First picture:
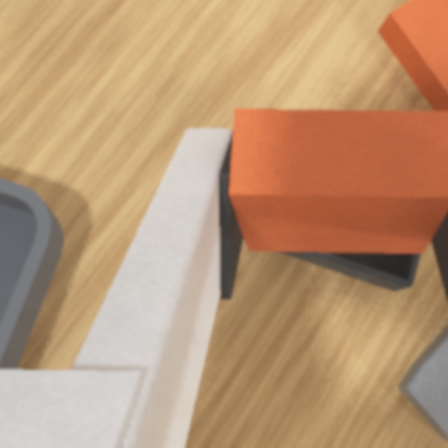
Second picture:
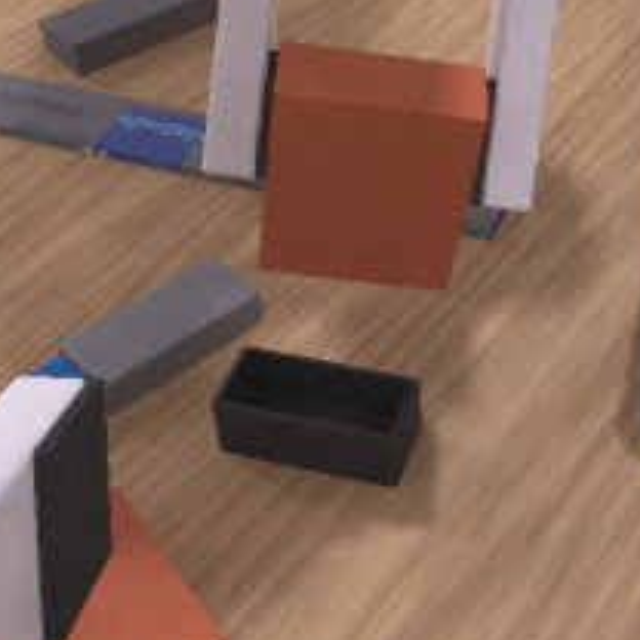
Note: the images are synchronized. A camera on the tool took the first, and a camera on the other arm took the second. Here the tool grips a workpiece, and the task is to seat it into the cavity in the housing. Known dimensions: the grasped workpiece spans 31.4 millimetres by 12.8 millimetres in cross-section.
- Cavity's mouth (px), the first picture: (347, 226)
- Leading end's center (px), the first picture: (336, 216)
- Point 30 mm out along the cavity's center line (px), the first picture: (381, 204)
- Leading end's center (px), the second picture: (354, 253)
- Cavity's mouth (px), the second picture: (316, 390)
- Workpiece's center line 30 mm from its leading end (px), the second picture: (377, 117)
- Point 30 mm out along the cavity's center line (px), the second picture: (302, 265)
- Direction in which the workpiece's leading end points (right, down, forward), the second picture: [-0.16, 0.70, 0.69]
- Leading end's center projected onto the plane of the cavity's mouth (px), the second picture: (364, 379)
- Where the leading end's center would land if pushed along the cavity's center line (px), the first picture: (308, 237)
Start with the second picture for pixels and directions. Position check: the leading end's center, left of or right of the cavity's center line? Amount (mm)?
Right, 9 mm
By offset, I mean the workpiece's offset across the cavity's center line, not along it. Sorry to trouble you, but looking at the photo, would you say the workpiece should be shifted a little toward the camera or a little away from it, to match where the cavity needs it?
toward
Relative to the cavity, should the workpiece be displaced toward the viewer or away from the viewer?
Toward the viewer
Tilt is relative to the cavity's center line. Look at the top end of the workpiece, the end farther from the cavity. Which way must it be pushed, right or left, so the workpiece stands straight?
Left
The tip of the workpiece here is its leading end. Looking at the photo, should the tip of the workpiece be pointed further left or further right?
It should be pointed further right.
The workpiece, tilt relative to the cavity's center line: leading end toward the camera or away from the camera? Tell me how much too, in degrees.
Away, 7°
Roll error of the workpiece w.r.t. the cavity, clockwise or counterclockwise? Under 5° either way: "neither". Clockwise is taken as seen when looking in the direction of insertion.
Counterclockwise
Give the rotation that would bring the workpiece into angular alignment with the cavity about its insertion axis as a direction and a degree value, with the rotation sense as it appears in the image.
clockwise 16 deg
